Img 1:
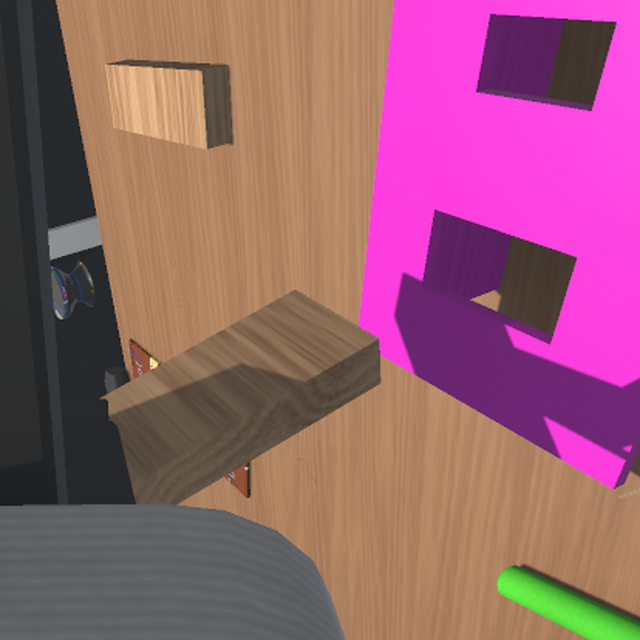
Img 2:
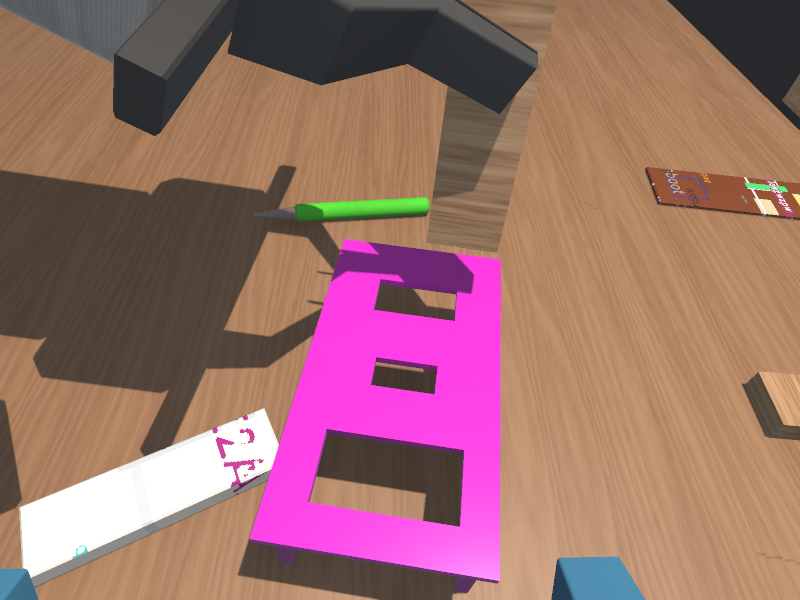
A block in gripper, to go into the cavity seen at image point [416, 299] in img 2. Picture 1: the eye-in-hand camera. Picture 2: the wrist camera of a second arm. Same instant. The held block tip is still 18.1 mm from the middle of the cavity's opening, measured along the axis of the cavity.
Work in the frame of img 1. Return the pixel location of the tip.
(337, 334)

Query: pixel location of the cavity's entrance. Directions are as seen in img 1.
(489, 273)

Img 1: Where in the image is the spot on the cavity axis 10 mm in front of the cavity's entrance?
(437, 293)

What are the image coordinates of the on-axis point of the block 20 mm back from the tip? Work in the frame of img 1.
(232, 394)

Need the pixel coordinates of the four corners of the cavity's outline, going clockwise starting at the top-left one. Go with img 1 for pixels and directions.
(434, 209), (577, 257), (550, 344), (421, 286)

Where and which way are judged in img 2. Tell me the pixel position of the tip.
(462, 240)

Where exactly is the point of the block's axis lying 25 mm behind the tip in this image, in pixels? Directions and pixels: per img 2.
(478, 154)

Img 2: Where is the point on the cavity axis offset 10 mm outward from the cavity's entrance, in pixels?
(419, 276)

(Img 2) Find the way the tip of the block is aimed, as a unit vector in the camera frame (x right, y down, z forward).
[-0.08, 0.78, 0.62]

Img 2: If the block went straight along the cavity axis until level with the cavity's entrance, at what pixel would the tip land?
(453, 284)

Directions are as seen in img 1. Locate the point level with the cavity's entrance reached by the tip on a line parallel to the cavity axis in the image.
(425, 301)

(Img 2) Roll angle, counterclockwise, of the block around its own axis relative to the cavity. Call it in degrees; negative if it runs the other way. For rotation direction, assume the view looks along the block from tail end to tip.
-1

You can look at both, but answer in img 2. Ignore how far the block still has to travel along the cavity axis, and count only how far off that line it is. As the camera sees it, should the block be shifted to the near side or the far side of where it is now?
the near side

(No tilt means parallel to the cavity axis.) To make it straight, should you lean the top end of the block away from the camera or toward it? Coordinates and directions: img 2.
toward

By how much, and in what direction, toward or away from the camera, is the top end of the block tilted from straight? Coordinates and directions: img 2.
11° away from the camera

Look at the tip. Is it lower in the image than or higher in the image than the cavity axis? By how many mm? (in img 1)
0.5 mm lower
